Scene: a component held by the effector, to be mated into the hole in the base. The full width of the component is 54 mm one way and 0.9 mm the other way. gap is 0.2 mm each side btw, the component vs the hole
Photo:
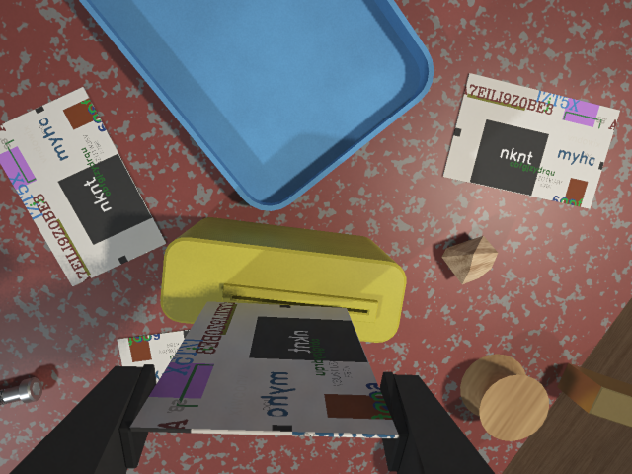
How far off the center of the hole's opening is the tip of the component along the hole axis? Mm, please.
2.5 mm
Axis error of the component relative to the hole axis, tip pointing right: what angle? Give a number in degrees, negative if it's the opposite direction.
1
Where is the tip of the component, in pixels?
[277, 305]
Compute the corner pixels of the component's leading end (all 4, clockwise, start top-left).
[211, 301], [342, 307], [342, 309], [211, 303]
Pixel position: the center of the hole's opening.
[300, 305]
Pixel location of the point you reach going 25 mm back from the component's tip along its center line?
[275, 328]
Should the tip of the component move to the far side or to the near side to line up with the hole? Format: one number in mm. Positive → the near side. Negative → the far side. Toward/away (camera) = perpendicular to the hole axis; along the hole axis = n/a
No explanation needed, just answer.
-1.1
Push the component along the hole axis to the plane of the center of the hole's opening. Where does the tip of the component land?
[277, 303]
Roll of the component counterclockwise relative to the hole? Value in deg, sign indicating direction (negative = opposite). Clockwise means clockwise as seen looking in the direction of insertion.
4
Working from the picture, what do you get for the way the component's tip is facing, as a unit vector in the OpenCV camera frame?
[-0.06, -0.15, 0.99]
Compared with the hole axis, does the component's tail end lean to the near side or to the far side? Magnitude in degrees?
1 deg to the near side
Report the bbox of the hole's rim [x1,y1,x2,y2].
[234, 296, 365, 313]
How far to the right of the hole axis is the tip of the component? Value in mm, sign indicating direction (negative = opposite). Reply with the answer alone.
-9.1
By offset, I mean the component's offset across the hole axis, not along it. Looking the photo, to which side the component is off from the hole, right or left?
Left
